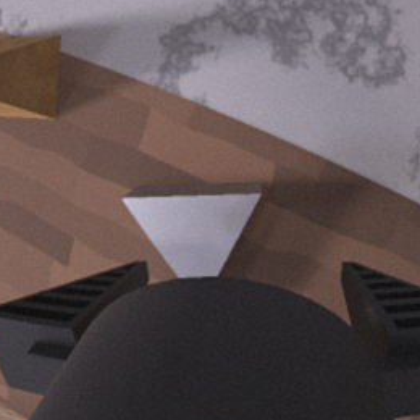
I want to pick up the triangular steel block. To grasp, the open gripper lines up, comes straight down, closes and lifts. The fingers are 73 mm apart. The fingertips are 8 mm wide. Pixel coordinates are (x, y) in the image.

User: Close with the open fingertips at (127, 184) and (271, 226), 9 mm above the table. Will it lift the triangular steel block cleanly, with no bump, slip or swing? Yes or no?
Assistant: Yes
